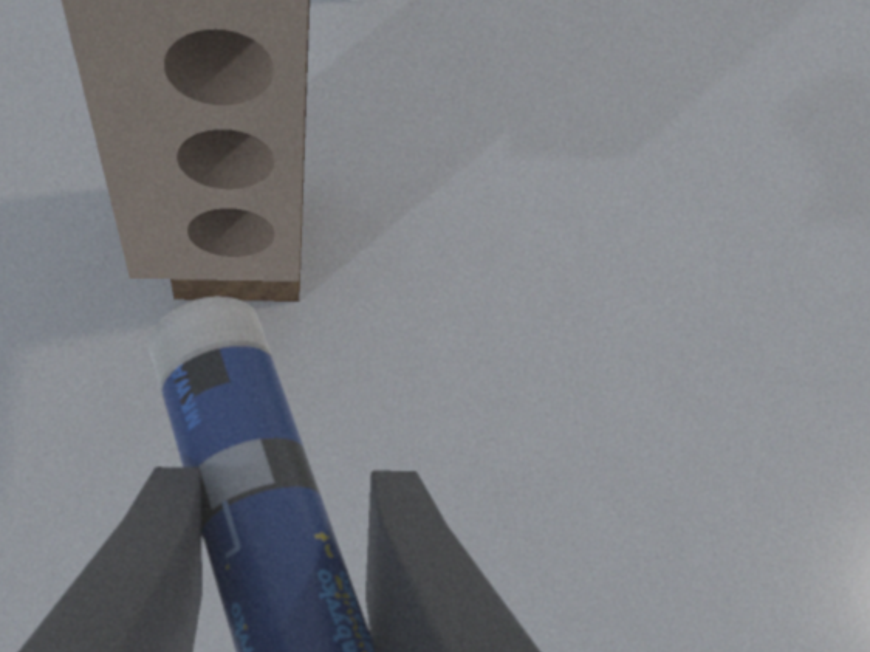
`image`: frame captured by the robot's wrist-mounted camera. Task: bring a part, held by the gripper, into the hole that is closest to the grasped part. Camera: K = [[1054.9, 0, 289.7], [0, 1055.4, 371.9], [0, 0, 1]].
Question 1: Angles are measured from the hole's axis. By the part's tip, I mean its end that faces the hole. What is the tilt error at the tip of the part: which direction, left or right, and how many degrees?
Left, 18°

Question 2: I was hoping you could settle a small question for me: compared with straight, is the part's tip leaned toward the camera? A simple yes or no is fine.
No

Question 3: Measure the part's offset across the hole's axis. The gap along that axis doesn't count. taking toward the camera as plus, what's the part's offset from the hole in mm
-8.2 mm

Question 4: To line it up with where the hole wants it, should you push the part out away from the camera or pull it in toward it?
Pull in
